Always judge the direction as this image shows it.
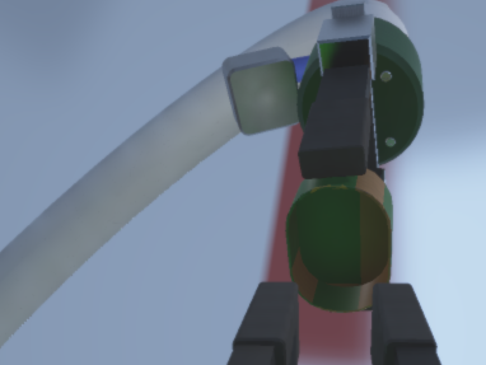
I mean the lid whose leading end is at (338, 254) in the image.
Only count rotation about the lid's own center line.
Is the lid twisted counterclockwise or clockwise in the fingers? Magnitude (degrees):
4° clockwise
